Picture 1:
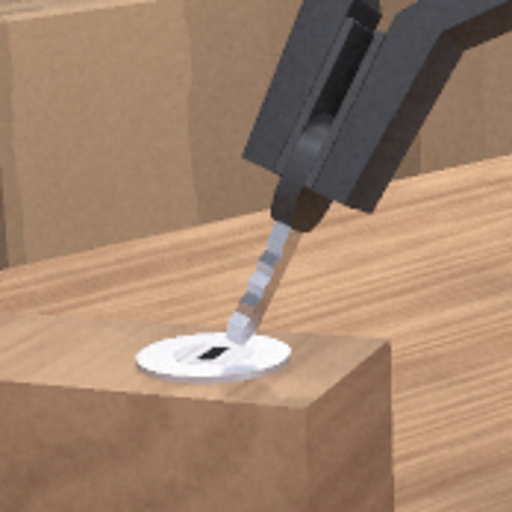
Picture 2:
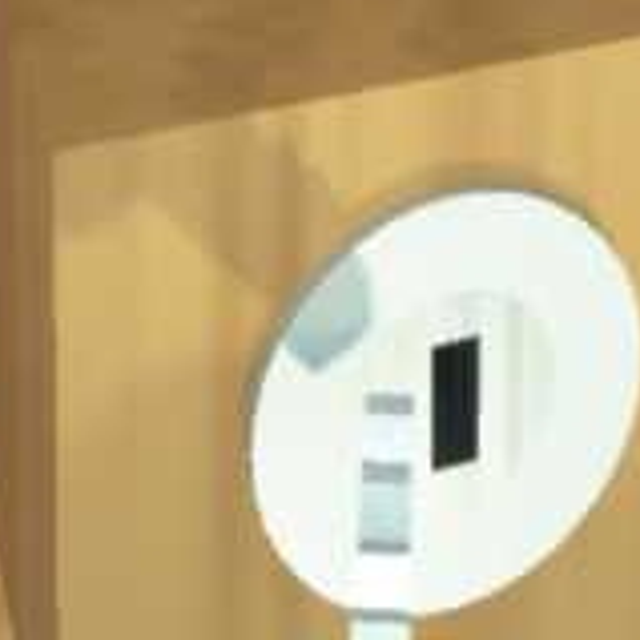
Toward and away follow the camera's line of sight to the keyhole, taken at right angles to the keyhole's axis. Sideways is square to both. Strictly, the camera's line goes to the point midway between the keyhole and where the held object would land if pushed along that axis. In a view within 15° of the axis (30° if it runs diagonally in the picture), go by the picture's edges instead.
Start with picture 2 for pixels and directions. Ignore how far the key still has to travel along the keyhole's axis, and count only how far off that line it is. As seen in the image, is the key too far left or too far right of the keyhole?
Too far left
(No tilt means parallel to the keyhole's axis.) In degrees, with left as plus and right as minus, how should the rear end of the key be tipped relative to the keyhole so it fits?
-28°
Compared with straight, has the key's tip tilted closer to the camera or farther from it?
Closer to the camera.
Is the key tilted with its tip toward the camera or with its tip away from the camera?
It's tilted 6° with its tip toward the camera.
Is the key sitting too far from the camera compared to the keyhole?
No
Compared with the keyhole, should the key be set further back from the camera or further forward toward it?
Further back
